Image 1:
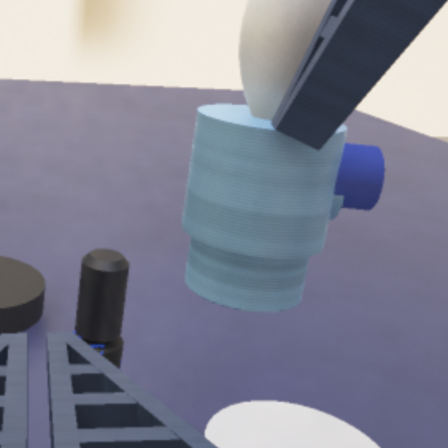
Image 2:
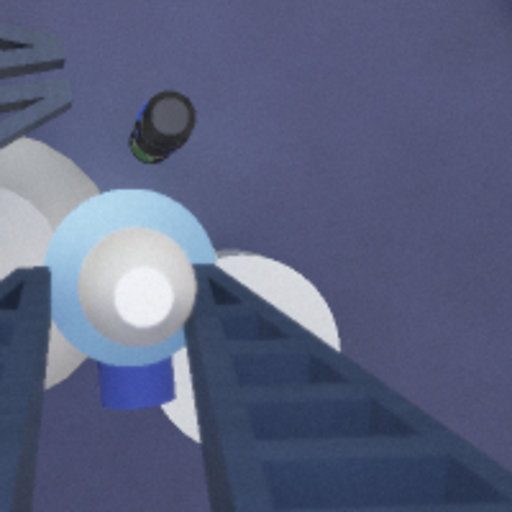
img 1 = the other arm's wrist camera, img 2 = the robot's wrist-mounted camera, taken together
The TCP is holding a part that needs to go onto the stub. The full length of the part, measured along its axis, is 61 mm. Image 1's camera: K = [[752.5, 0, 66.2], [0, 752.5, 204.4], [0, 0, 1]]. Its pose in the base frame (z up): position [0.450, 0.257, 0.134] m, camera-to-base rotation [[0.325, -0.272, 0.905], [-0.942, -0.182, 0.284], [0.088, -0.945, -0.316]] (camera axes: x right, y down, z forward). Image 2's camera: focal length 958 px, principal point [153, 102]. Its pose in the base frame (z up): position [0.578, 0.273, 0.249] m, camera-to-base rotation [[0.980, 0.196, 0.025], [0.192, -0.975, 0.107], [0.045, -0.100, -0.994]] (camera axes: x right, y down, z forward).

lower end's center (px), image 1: [241, 288]
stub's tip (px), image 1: [106, 254]
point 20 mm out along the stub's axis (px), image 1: [117, 158]
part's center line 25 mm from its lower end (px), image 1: [264, 156]
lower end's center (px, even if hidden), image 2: [121, 262]
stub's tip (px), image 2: [170, 116]
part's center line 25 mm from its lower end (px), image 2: [128, 273]
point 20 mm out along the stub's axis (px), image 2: [178, 105]
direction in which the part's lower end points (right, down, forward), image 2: [-0.08, 0.10, 0.99]
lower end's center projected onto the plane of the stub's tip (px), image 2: [121, 262]
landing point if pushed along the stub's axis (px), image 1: [241, 290]
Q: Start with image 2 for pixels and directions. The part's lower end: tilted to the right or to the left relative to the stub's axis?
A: left
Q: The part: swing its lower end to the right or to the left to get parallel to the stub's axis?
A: right
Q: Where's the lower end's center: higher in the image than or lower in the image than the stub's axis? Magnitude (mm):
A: 25.9 mm lower
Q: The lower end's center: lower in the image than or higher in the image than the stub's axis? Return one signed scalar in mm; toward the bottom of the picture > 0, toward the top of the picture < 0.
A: 25.9
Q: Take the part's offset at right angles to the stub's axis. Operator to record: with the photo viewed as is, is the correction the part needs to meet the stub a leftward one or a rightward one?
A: Rightward
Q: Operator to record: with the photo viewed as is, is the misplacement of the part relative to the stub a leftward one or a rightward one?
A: Leftward
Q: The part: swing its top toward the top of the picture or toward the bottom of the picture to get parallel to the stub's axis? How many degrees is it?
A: 0 degrees
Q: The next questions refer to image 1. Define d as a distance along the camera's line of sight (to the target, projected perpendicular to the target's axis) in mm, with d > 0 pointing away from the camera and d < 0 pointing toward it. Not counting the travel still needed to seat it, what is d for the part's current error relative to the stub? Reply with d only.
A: -7.5
